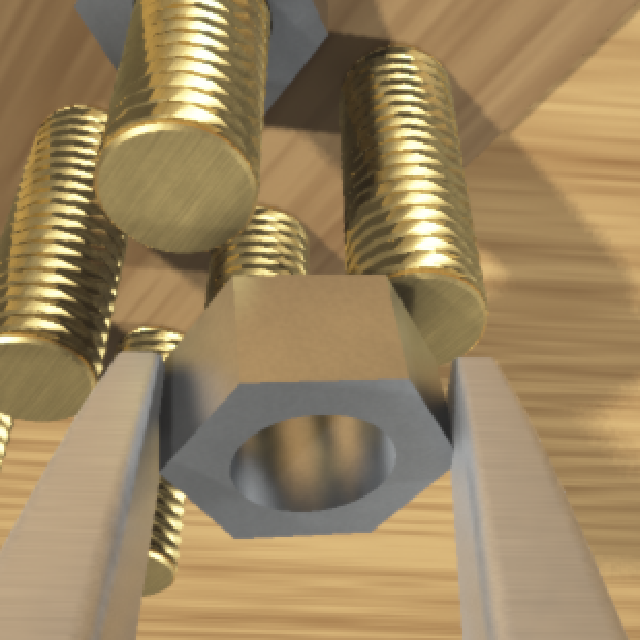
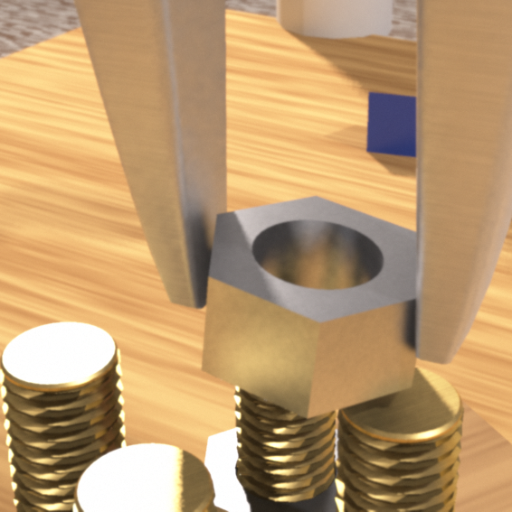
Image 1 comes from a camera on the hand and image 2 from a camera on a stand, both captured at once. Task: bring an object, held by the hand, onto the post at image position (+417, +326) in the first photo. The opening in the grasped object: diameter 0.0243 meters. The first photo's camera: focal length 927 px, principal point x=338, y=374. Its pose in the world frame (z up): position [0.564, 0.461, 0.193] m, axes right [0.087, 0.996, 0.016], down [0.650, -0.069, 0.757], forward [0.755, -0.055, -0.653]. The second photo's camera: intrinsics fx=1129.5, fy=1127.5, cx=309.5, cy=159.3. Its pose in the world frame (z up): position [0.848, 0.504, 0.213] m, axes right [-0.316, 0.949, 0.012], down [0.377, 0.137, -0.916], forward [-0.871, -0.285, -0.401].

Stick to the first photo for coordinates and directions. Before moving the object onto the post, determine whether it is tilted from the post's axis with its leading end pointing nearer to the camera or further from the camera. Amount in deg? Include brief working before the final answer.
Leading end at x=300, y=361
20 mm back along its center line: x=313, y=464
If it were straight, that would be at x=298, y=464
The difference has a component of 0.9 px further from the camera
At about 4.0 px/mm, that's 0.9 / 4.0 = 0.2 mm
Its tail end leans asin(0.2 / 20) = 1° that way, so its leading end points nearer to the camera
=> nearer, 1°
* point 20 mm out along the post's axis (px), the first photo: x=427, y=422
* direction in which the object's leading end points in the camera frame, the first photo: [-0.12, -0.76, 0.64]
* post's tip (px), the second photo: x=401, y=398
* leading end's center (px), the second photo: x=306, y=344
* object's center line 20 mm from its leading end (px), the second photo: x=317, y=254
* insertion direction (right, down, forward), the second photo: [-0.01, 0.92, 0.40]
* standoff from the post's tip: 7.1 mm
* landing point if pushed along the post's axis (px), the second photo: x=305, y=375
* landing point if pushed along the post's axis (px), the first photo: x=300, y=329
